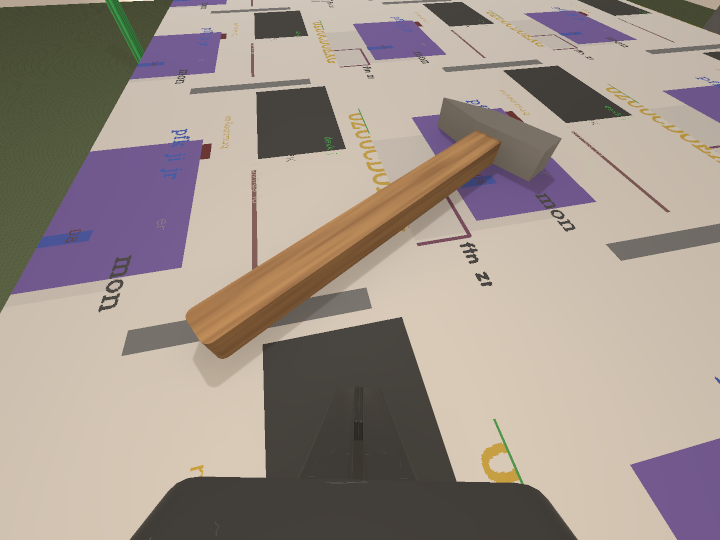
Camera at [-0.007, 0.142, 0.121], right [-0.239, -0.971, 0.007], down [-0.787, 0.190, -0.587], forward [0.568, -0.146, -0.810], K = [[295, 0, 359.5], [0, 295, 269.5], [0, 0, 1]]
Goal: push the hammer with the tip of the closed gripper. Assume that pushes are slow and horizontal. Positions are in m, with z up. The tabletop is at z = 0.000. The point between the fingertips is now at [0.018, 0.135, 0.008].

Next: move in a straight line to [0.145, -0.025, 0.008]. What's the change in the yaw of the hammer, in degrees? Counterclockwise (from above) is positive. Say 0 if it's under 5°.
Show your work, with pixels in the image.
The push goes from [359, 394] to [542, 146].
In the image, it goes mostly up.
The center of mass is at [485, 148].
The push's line passes right of the center of mass.
Pushing up, right of the center of mass, turns it counterclockwise.
Answer: 36
